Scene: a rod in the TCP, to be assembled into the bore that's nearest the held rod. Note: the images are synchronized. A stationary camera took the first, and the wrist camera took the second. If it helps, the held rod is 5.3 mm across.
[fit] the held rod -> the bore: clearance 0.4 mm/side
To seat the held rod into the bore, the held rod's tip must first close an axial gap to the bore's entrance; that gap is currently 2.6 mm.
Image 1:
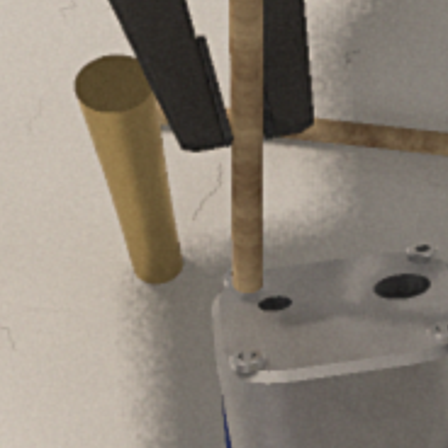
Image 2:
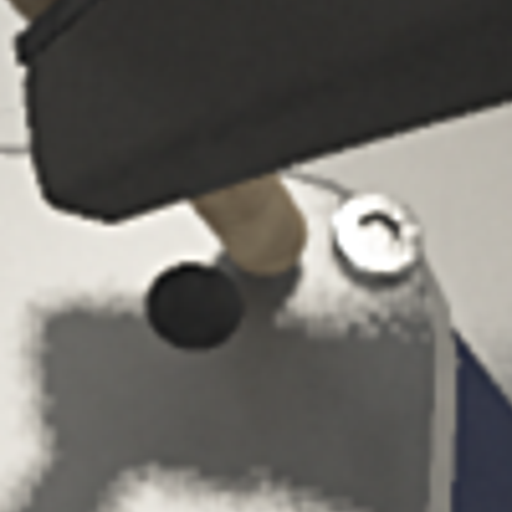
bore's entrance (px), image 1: (275, 303)
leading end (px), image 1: (247, 283)
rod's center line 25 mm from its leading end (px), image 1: (246, 171)
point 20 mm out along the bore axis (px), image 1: (258, 201)
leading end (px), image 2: (266, 233)
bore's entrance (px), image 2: (193, 305)
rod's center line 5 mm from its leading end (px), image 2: (245, 205)
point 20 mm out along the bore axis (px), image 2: (183, 150)
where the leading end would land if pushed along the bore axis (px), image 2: (265, 251)
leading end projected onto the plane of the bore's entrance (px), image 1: (250, 296)
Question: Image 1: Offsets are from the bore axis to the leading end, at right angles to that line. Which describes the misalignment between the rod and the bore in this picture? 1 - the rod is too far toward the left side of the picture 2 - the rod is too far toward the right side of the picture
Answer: 1
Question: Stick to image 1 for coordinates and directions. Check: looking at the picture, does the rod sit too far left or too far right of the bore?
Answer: Too far left
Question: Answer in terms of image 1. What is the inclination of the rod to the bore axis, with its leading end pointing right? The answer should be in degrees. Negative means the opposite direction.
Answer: -7
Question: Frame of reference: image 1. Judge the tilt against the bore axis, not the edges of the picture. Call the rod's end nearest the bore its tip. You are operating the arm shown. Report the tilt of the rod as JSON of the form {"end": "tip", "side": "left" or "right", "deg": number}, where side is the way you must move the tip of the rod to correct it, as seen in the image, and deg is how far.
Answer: {"end": "tip", "side": "right", "deg": 7}
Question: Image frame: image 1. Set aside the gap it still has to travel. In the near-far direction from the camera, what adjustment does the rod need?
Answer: Move it nearer the camera.
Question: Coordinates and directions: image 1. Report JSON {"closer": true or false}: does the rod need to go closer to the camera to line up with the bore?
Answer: {"closer": true}
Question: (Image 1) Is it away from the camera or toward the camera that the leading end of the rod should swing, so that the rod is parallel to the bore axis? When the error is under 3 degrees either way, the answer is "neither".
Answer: toward
